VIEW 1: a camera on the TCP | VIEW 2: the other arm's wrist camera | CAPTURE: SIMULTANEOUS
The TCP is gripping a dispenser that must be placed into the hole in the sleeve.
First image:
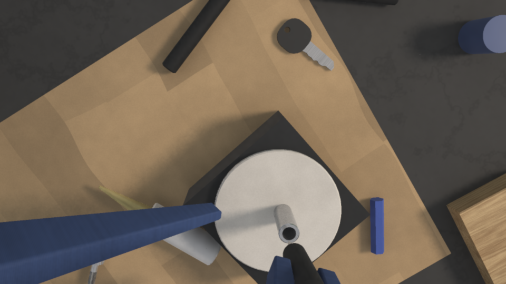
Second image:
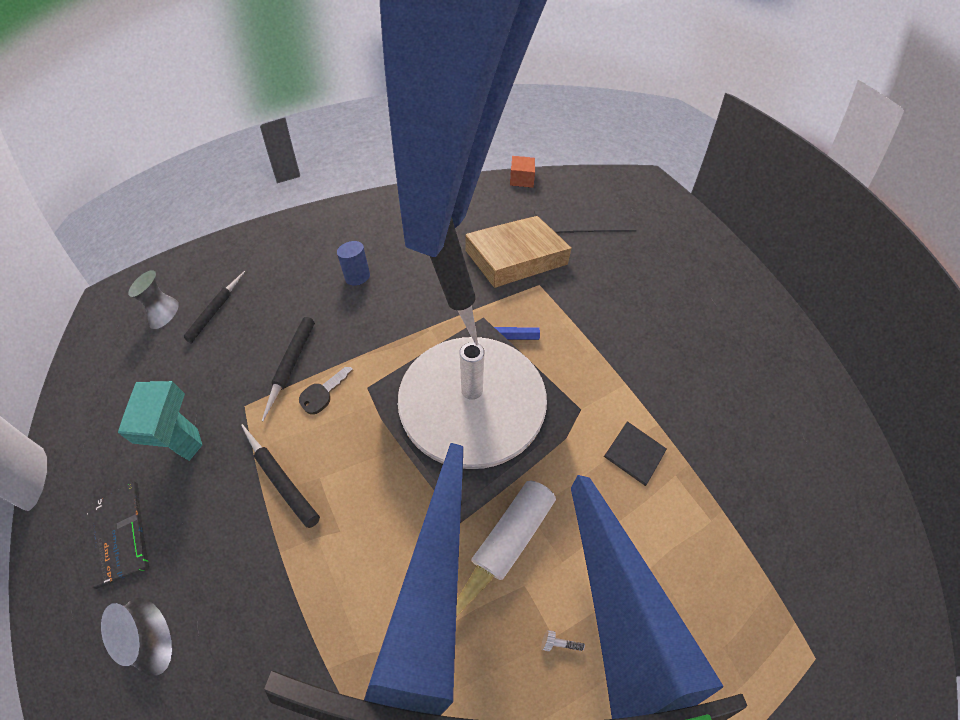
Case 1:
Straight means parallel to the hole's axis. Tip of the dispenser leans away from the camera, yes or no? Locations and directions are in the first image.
Yes
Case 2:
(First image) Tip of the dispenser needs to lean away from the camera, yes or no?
No
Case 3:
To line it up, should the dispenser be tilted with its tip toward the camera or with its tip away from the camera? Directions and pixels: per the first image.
Tilt it 12° with its tip toward the camera.
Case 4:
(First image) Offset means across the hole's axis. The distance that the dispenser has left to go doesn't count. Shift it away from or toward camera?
Toward
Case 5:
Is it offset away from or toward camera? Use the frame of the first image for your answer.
Away
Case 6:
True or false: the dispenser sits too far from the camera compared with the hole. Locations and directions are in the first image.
True
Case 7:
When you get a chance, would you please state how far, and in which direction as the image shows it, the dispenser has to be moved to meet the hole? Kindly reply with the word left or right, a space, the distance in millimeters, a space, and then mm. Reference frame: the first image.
right 1.4 mm
